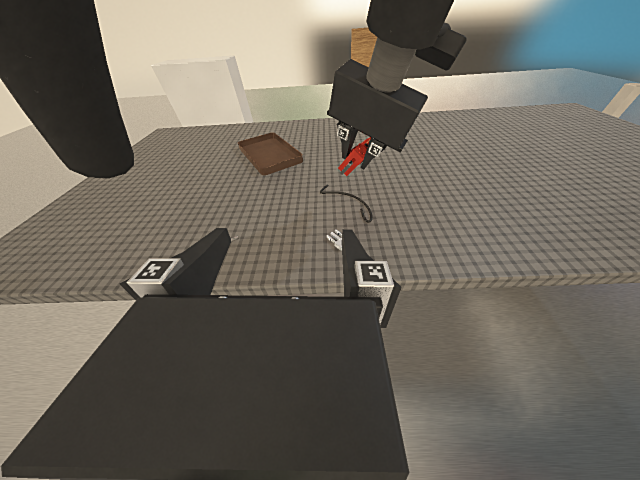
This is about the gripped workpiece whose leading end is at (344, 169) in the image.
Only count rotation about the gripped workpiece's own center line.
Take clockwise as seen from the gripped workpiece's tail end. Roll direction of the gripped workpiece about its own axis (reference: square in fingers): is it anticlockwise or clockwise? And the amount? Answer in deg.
19° anticlockwise
